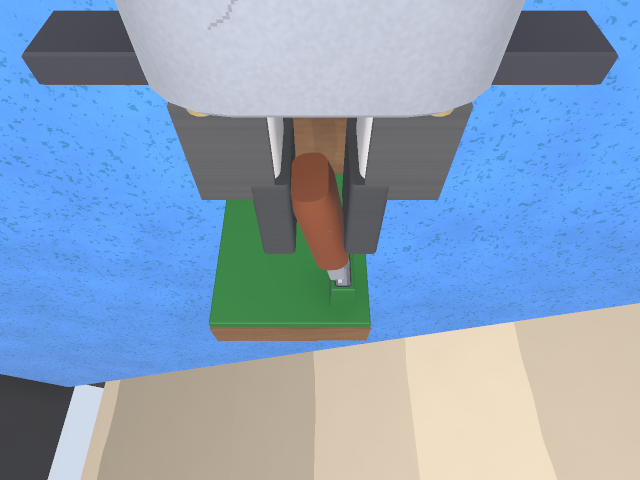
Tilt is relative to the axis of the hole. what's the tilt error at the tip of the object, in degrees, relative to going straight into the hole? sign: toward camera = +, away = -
-6°
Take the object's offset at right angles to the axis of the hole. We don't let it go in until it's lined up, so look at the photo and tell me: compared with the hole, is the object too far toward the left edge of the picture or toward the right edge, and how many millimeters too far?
Toward the left edge, 2.0 mm
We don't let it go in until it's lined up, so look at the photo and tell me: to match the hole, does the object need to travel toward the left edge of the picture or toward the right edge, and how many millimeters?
Toward the right edge, 2.0 mm
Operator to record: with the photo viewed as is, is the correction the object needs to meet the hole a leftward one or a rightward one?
Rightward
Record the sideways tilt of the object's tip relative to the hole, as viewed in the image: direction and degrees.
Right, 10°
